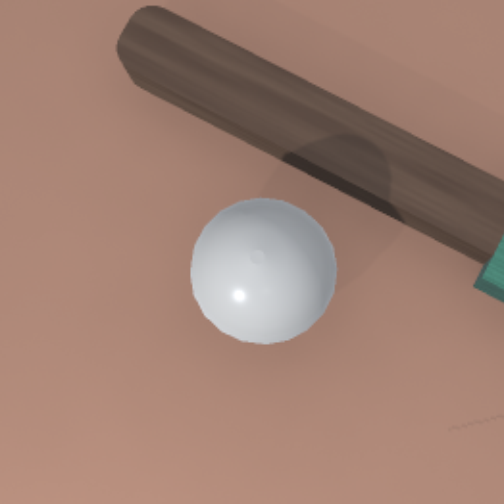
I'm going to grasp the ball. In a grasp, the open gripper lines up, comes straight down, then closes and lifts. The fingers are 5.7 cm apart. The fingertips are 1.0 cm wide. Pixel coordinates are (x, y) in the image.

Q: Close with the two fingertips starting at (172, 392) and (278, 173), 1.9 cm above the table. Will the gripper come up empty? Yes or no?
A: No
